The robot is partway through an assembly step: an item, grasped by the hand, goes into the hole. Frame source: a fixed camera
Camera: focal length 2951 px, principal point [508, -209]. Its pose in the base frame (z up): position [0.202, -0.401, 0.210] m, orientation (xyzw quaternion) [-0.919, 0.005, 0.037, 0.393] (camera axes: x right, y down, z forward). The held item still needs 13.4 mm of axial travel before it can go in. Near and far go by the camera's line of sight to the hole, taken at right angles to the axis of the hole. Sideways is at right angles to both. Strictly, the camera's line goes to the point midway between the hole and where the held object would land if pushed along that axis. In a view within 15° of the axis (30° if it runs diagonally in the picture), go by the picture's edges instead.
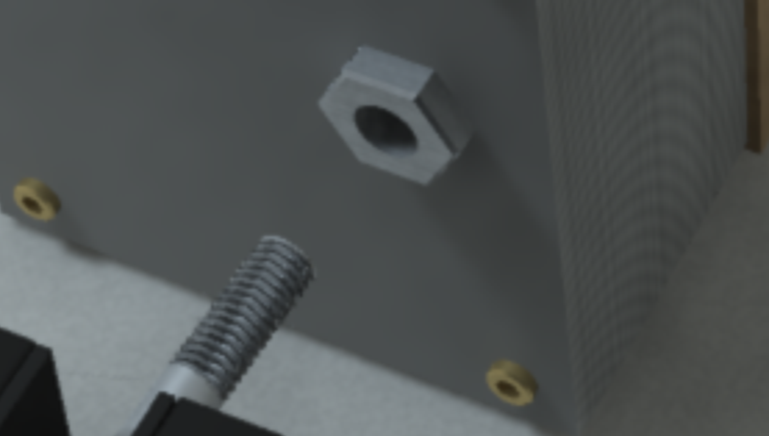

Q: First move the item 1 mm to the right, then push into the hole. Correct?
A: No. Tilt the item's tail end 3° nearer to the camera, pivoting on its tip. Then make that move, and slide it straight in.
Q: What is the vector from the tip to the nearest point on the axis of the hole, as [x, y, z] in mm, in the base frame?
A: [0.6, -0.3, -0.2]
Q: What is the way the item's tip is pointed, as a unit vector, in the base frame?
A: [0.49, 0.87, 0.04]
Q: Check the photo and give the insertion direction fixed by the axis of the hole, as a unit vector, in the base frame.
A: [0.44, 0.90, 0.00]
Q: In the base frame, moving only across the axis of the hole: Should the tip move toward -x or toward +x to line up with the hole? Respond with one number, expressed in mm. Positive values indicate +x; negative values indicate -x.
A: 1
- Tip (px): [288, 257]
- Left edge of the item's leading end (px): [262, 237]
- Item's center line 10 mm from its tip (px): [212, 361]
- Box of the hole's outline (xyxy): [353, 105, 418, 157]
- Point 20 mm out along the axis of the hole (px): [251, 330]
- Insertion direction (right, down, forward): [0.45, -0.64, 0.62]
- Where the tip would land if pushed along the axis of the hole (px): [377, 127]
